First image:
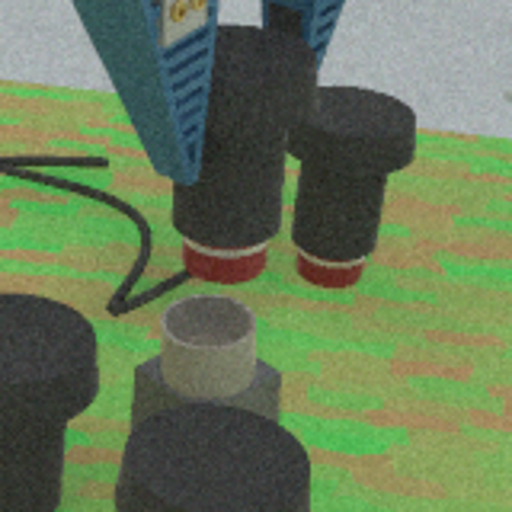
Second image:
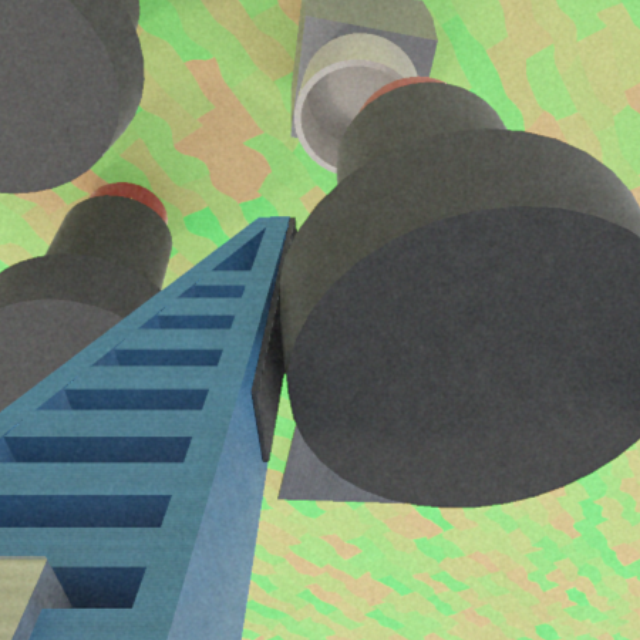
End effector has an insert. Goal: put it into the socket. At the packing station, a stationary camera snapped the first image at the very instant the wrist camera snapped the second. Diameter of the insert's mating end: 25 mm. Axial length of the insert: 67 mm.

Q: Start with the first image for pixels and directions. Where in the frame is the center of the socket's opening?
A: (208, 321)

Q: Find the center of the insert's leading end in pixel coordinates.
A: (224, 264)

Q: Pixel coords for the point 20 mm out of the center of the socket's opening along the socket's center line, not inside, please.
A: (209, 265)

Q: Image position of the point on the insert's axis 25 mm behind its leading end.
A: (227, 189)

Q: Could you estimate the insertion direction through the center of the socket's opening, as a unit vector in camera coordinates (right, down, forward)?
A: [0.04, 0.84, 0.54]

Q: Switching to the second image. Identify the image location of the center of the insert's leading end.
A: (414, 134)

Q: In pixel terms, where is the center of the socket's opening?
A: (358, 121)

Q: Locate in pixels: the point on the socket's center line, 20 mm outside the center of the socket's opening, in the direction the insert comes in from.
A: (355, 165)

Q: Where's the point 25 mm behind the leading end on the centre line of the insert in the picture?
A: (433, 195)

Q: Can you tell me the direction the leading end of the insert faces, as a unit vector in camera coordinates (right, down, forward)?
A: [-0.09, -0.51, 0.85]

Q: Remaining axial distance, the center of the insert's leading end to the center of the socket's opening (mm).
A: 12.8 mm

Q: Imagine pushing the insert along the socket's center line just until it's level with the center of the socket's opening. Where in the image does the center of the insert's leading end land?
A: (412, 109)

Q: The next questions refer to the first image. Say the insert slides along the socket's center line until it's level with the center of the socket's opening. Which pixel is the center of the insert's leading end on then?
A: (223, 299)

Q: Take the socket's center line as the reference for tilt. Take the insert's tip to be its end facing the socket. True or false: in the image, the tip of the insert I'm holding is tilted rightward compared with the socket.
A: False

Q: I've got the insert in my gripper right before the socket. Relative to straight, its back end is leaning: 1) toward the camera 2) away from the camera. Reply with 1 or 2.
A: 2

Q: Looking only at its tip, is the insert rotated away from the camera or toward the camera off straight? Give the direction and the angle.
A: Toward the camera, 5.1°

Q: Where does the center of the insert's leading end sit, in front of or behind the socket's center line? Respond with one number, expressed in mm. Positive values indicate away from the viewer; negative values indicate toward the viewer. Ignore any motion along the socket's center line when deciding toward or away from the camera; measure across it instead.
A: +11.3

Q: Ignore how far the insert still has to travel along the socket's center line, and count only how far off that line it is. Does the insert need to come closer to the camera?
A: Yes.

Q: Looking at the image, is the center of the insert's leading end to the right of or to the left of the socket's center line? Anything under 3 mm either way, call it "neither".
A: Right

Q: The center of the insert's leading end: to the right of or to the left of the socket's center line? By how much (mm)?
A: 4.3 mm right
